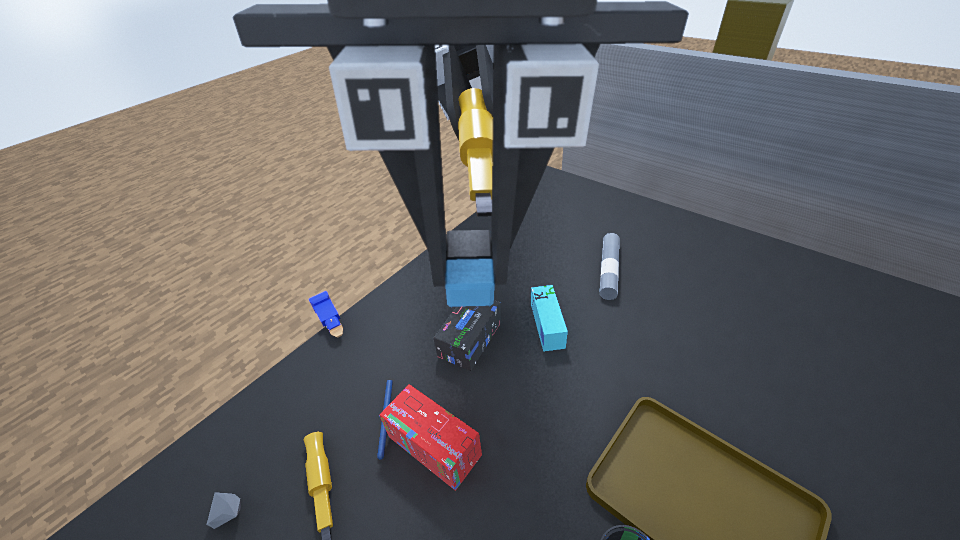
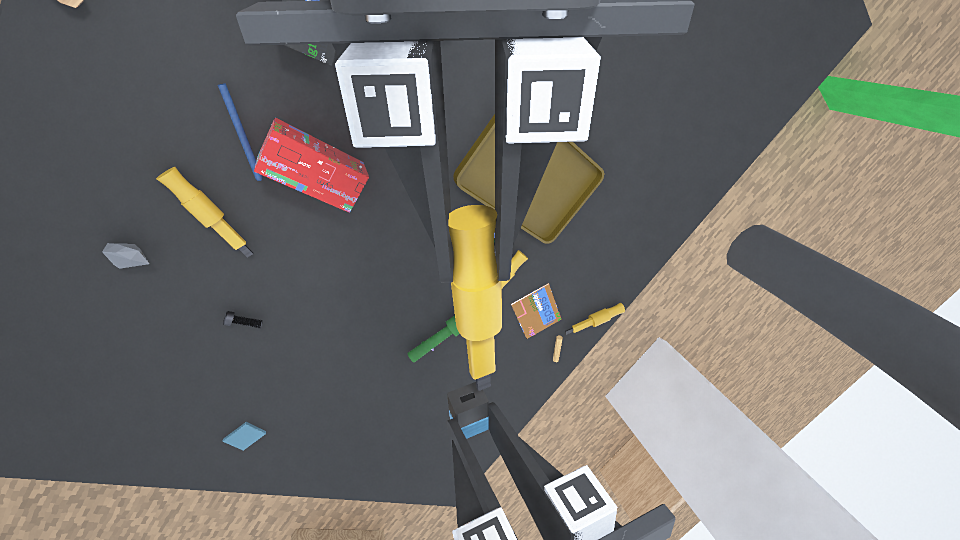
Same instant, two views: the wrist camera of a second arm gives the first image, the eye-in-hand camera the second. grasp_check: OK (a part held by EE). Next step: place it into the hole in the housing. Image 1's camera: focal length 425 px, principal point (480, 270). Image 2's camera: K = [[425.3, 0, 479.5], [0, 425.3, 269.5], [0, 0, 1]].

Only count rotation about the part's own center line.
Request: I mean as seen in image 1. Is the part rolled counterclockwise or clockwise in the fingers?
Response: Clockwise

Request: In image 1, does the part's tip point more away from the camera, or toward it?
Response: Toward

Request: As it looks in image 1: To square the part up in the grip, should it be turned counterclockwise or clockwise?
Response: Counterclockwise

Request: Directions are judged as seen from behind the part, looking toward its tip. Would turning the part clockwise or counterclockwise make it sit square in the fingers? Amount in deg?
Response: Clockwise, 22 deg

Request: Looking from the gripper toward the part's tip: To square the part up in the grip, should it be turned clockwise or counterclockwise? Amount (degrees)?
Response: Clockwise, 22 deg

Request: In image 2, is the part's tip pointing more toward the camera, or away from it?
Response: Away
